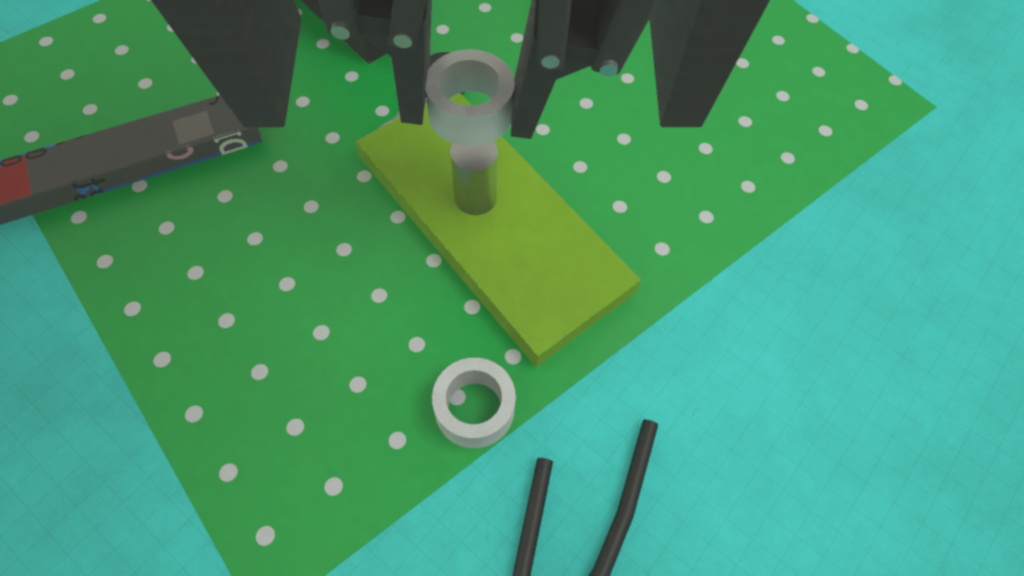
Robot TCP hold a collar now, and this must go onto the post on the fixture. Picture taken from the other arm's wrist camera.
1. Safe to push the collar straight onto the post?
Yes. It's lined up and straight, so slide it straight on.
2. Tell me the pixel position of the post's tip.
(474, 151)
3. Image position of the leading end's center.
(470, 113)
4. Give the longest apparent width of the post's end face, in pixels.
47 px
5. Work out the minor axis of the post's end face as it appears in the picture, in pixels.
38 px
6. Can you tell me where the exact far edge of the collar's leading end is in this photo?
(469, 81)
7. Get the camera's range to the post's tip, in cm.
23.6 cm
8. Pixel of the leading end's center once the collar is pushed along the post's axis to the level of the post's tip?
(472, 152)
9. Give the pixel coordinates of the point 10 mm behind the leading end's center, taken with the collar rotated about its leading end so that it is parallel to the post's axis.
(469, 90)
